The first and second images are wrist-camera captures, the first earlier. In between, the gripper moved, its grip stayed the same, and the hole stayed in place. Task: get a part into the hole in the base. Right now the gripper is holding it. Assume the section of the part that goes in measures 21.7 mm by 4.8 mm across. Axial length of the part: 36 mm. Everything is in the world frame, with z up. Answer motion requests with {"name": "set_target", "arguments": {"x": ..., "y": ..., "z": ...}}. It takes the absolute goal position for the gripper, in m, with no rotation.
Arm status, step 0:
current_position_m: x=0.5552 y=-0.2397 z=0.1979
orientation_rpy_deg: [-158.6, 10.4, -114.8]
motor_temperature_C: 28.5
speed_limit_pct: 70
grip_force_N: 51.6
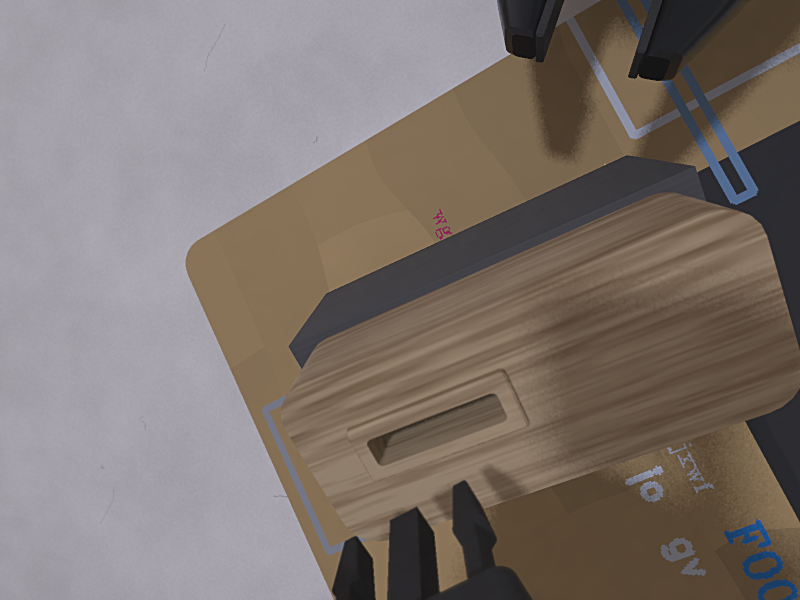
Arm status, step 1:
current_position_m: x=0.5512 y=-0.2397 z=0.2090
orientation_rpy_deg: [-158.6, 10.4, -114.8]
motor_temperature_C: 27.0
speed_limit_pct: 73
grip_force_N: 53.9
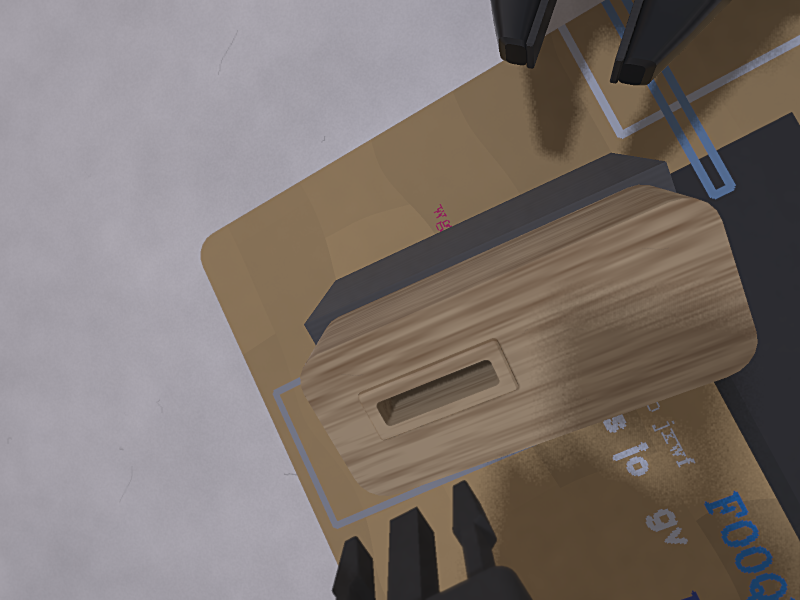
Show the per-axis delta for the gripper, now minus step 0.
x=-0.0040 y=0.0000 z=0.0111
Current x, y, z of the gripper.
x=0.5512 y=-0.2397 z=0.2090
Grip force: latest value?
53.9 N
